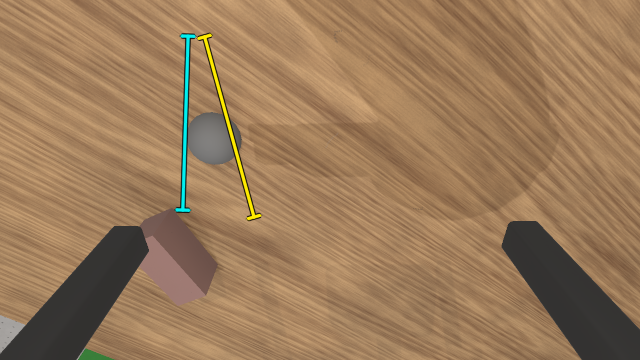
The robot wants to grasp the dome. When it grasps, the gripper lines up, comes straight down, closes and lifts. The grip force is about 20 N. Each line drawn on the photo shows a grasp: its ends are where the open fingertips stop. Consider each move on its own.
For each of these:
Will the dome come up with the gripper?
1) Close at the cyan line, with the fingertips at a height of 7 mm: No.
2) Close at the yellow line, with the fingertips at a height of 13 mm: No.
